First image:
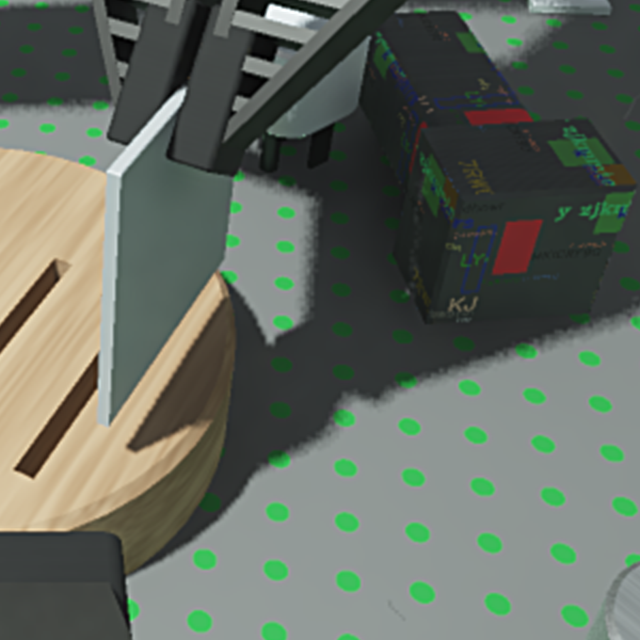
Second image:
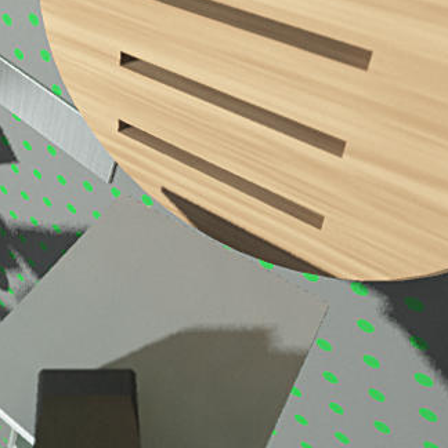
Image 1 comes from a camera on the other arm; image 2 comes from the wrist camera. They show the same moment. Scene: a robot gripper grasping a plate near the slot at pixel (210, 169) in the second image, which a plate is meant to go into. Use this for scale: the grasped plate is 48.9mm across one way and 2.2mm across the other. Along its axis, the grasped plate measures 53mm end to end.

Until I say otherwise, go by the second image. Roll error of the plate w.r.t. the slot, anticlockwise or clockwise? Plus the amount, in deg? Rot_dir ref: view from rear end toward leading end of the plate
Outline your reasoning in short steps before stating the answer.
Across its leading end, its midline runs from [122, 195] to [328, 306]
Matched to the slot, that would run from [122, 195] to [329, 306]
So it's rolled about 0°
=> 0 degrees
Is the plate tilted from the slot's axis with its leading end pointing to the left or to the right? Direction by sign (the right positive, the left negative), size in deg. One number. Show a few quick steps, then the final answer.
Leading end at [215, 245]
30 mm back along its center line: [142, 352]
If it were straight, that would be at [140, 351]
The difference has a component of 2.4 px to the right
At about 5.86 px/mm, that's 2.4 / 5.86 = 0.4 mm
Its rear end leans asin(0.4 / 30) = 1° that way, so its leading end points to the left
=> -1
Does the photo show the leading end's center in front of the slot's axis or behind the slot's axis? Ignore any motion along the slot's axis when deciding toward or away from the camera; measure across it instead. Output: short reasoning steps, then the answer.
The second image: leading end at [215, 245], slot at [210, 169]
The first image: leading end at [165, 335], slot at [92, 377]
Let g be the gap along the axis, d the offset away from the second image's camera, and s the offset to the right in the second image
s ≈ 10.6 mm
In the second image it looks 11.8 mm out along the axis: 0.74 g + 0.68 d - 0.03 s = 11.8
In the first image it looks 7.9 mm out along the axis: 0.67 g - 0.53 d + 0.52 s = 7.9
Solving: g = 9.5 mm, d = 7.5 mm
=> behind
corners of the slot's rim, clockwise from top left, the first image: [142, 290], [161, 297], [33, 479], [12, 469]
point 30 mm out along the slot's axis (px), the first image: [95, 256]
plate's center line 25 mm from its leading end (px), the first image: [174, 229]
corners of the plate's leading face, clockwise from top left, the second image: [122, 192], [330, 302], [327, 309], [122, 198]
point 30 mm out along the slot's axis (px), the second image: [136, 258]
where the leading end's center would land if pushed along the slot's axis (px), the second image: [235, 218]
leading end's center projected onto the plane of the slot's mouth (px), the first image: [162, 372]
